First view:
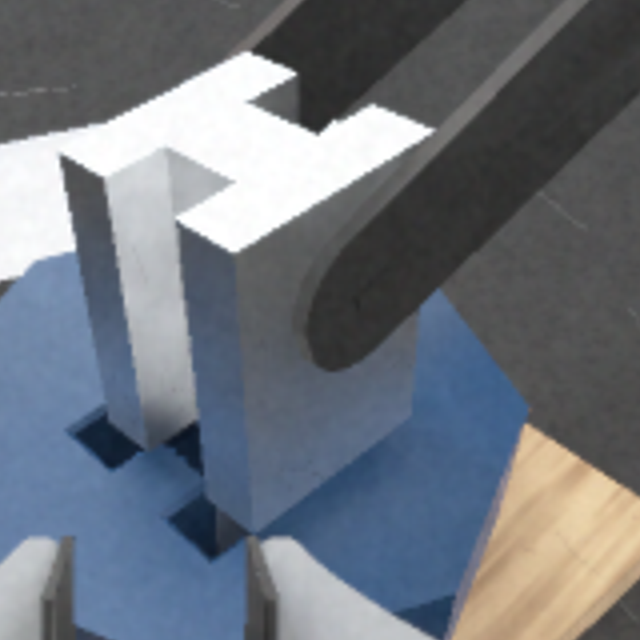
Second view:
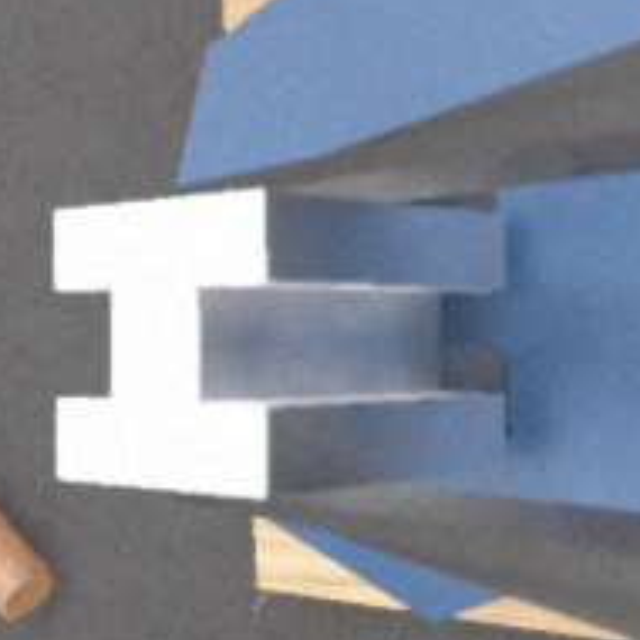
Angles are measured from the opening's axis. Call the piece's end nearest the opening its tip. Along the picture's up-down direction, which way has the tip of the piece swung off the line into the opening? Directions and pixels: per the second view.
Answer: Downward
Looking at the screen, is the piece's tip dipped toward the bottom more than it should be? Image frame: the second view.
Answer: Yes
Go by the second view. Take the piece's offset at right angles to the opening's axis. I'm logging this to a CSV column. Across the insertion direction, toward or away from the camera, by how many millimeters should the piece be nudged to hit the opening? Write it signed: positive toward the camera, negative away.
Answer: -3
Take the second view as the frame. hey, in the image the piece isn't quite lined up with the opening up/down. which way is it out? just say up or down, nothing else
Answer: down
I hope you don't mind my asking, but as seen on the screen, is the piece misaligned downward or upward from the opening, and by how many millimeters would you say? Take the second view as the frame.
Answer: Downward, 5 mm
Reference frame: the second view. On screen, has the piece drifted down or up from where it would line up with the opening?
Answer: Down
